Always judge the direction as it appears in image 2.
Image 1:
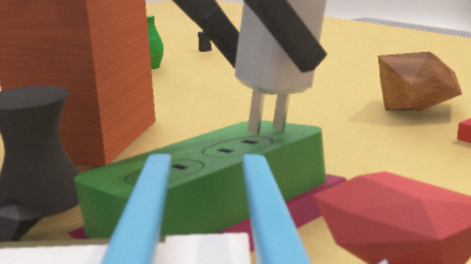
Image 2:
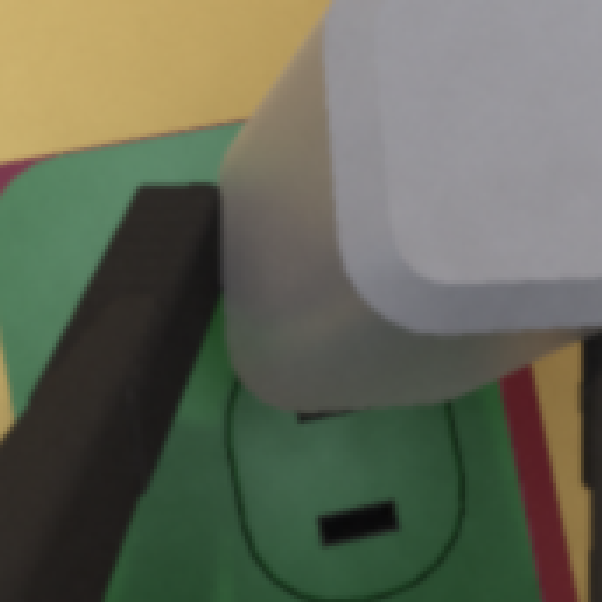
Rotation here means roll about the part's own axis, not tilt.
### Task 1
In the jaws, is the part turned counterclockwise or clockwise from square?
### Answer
Counterclockwise
